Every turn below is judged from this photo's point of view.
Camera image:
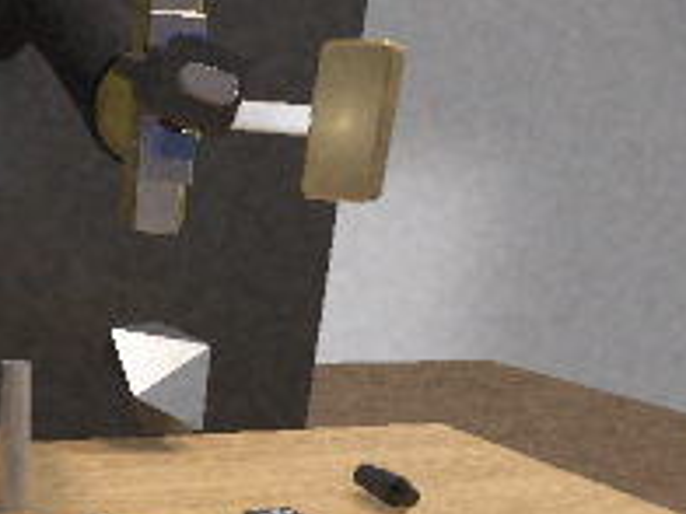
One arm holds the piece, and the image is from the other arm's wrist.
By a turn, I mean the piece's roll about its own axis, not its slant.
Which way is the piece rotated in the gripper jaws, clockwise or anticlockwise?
clockwise
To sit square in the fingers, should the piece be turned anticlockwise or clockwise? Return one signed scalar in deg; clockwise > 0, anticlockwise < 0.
-16
